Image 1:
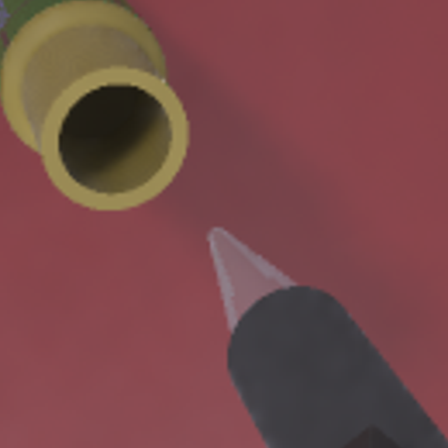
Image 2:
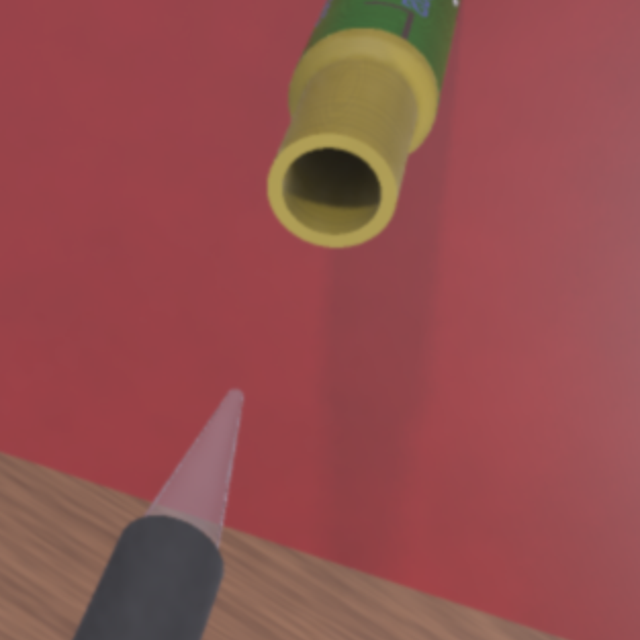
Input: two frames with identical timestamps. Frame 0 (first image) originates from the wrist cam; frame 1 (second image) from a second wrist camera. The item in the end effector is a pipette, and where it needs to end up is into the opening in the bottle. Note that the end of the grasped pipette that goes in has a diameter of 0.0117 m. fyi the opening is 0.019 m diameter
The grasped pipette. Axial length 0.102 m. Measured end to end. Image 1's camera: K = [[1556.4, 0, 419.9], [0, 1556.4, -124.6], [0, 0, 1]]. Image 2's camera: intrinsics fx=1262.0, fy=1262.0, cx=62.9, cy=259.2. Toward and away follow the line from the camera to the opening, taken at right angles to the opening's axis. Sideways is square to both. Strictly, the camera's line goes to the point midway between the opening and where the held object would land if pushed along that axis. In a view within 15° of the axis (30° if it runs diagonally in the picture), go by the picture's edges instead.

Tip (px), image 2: (236, 395)
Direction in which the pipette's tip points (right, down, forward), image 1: [-0.34, -0.12, 0.93]
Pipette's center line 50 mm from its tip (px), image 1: (325, 401)
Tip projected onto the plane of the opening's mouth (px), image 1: (142, 117)

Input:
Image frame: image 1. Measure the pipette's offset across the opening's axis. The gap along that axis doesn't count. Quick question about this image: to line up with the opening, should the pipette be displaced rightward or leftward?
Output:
It should be displaced leftward.

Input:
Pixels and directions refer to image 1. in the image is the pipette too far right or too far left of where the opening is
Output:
too far right
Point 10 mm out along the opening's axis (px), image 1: (124, 155)
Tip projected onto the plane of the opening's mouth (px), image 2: (305, 203)
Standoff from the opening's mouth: 62.6 mm
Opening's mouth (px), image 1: (115, 139)
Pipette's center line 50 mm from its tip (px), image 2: (141, 629)
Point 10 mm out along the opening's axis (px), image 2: (322, 217)
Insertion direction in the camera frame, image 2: [0.33, -0.51, 0.80]

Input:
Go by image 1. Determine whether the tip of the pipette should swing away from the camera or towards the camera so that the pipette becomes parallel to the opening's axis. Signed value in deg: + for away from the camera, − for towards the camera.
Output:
1.4

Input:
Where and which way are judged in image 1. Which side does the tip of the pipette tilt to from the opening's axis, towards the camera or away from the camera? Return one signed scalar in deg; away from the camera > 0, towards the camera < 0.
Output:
-1.4

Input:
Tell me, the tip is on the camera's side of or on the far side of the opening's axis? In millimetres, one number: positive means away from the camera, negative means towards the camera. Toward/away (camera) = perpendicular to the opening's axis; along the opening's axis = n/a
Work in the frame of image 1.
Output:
-0.9

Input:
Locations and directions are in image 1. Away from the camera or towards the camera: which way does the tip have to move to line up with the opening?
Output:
Away
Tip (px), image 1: (217, 235)
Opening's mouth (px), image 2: (331, 191)
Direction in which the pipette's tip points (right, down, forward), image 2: [0.34, -0.49, 0.80]

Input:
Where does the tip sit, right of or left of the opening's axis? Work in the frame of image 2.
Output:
Left

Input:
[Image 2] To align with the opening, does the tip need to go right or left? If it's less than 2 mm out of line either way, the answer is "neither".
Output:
Right
